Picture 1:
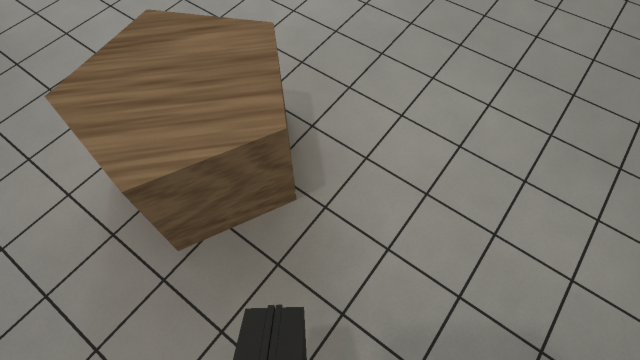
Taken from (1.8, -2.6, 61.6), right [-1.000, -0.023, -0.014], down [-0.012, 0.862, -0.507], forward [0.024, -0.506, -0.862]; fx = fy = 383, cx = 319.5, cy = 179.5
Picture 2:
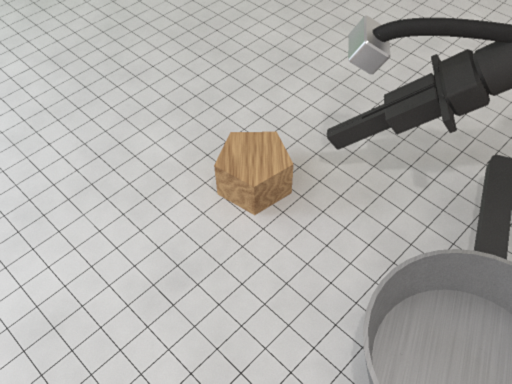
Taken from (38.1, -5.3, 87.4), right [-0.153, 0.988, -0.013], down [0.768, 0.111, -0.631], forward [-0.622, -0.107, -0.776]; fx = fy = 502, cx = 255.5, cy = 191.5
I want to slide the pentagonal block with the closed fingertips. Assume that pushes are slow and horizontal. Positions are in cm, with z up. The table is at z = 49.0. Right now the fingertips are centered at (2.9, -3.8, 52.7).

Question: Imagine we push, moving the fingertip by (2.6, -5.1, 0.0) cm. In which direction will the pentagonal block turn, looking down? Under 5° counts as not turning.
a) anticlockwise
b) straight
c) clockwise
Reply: b

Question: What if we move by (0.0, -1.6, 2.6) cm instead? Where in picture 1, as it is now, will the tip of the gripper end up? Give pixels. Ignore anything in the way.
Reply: (269, 220)

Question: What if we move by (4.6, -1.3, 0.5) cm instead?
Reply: (77, 269)

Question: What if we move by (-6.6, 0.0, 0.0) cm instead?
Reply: (586, 346)

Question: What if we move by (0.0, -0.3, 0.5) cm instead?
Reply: (276, 323)

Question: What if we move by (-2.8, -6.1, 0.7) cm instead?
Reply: (393, 104)
